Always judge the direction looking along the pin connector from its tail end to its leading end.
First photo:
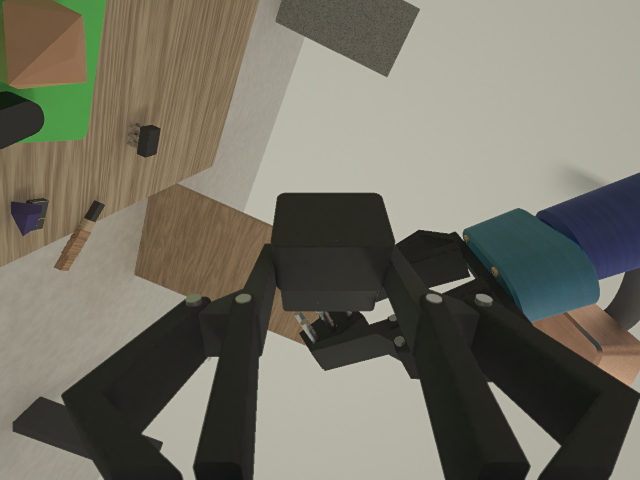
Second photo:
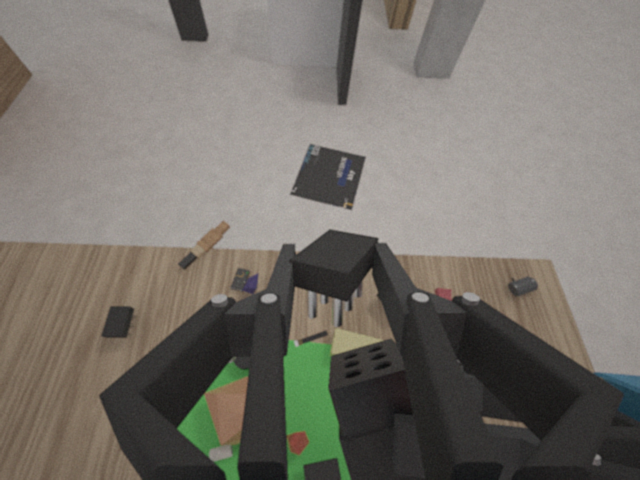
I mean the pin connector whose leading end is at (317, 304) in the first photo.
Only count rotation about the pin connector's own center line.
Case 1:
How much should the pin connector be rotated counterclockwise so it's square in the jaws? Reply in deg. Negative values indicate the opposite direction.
28
